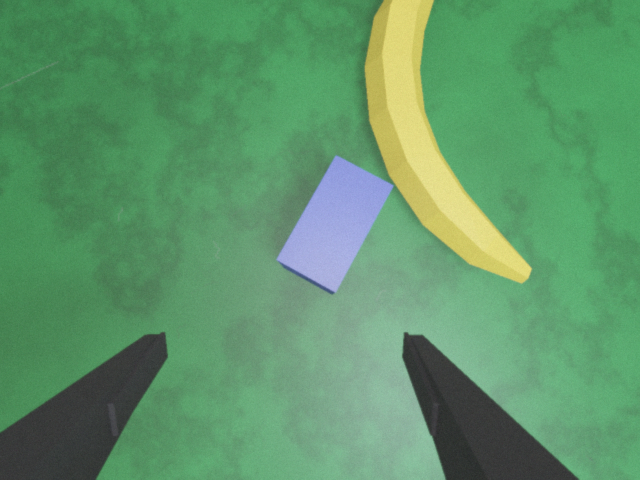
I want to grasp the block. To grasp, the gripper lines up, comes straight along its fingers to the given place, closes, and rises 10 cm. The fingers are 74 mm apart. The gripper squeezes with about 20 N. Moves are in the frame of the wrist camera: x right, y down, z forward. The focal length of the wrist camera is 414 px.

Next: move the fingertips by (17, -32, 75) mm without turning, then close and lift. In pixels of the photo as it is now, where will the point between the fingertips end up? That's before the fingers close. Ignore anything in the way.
(331, 241)

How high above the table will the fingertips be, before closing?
16 mm

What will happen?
It's held firmly, and lifts cleanly.

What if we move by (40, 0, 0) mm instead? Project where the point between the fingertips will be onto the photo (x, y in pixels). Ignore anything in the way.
(411, 344)

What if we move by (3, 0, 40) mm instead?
(300, 319)
